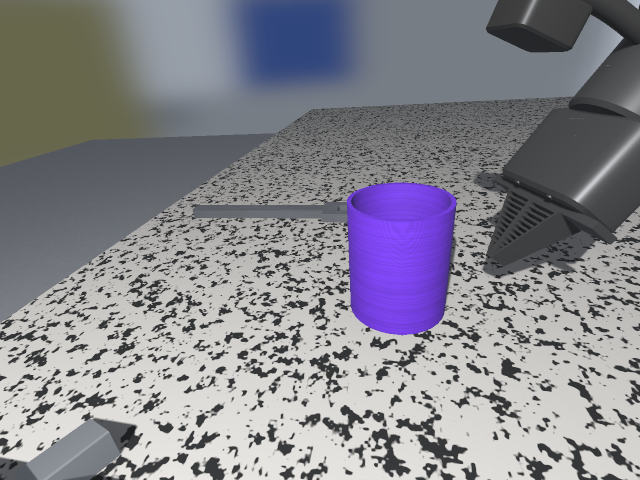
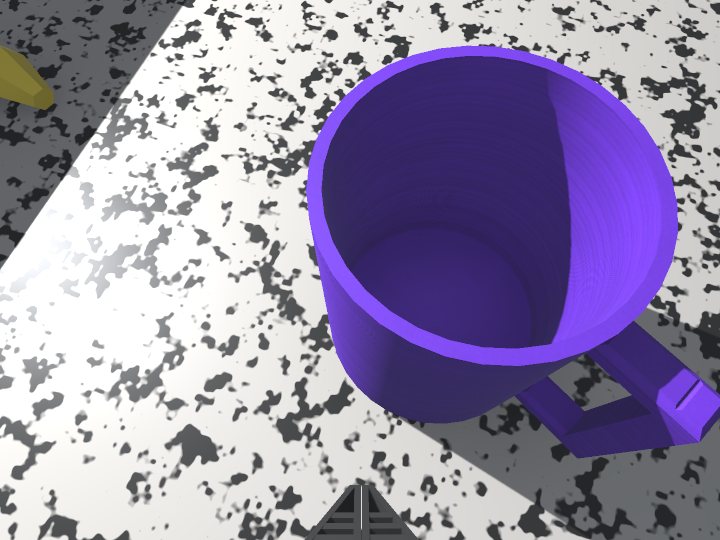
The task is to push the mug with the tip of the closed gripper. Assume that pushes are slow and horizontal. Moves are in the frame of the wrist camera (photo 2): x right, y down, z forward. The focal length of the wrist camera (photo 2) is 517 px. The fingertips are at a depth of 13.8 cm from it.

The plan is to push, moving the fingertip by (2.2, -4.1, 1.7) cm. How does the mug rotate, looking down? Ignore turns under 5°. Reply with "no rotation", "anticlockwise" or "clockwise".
no rotation
